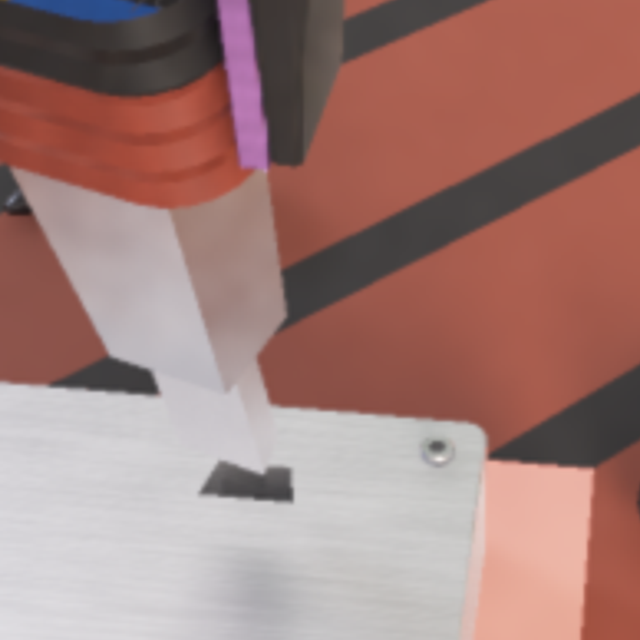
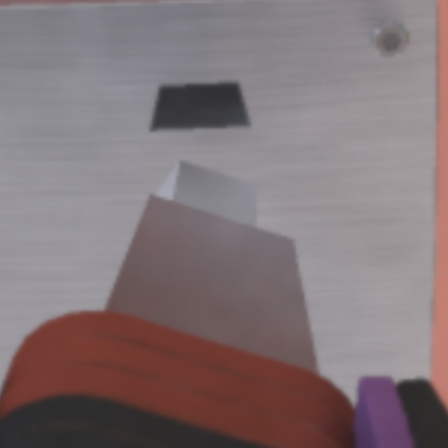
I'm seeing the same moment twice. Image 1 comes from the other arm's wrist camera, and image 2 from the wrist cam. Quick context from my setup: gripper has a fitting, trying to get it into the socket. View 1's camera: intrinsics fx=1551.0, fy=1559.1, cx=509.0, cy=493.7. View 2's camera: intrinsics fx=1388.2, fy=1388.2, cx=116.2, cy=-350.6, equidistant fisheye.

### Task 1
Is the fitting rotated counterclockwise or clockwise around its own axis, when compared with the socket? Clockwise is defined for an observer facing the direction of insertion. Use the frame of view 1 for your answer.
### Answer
clockwise
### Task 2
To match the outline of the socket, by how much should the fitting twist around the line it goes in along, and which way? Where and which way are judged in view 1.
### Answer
Anticlockwise, 20.6°.
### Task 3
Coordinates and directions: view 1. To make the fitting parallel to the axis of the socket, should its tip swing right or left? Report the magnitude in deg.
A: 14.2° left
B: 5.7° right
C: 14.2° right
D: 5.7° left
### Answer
D
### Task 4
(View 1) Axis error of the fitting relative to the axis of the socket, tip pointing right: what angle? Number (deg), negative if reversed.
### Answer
5.7
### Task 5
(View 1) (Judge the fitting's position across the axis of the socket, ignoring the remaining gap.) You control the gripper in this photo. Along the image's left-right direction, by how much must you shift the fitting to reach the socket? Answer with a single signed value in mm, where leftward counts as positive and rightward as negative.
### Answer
-1.0 mm
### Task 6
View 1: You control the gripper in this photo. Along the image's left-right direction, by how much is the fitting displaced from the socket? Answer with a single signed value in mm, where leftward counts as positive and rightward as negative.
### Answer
+1.0 mm
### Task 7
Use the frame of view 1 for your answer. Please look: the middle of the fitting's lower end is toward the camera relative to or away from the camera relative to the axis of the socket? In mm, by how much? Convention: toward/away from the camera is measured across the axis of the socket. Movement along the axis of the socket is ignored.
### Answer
toward, 5.1 mm
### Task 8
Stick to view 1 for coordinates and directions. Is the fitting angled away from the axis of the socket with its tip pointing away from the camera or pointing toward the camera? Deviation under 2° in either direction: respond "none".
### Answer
none
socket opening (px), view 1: x=250, y=481
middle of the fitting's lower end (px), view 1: x=234, y=444
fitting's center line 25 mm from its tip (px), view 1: x=178, y=273
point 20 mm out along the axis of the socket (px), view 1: x=230, y=357
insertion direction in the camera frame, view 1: [-0.03, 0.64, 0.77]
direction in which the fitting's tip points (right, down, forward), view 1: [0.07, 0.61, 0.79]
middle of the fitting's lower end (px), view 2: x=211, y=191
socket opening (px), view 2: x=199, y=106
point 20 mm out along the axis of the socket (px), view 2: x=206, y=173
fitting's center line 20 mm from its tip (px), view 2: x=198, y=286
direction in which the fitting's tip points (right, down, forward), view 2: [0.12, -0.05, 0.99]
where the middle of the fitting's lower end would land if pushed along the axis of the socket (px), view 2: x=206, y=149
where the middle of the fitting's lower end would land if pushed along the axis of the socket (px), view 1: x=246, y=516
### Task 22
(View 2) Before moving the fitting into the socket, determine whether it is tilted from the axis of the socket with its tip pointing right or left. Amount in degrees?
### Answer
right, 5.4°
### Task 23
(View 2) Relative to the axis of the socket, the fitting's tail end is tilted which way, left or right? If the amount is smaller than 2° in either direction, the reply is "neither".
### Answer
left
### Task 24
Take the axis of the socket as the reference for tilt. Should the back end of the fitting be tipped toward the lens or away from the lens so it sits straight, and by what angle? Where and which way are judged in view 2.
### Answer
Toward the lens, 2.1°
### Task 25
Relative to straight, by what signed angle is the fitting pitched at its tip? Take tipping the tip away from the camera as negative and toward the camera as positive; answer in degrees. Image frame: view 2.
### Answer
+2.1°
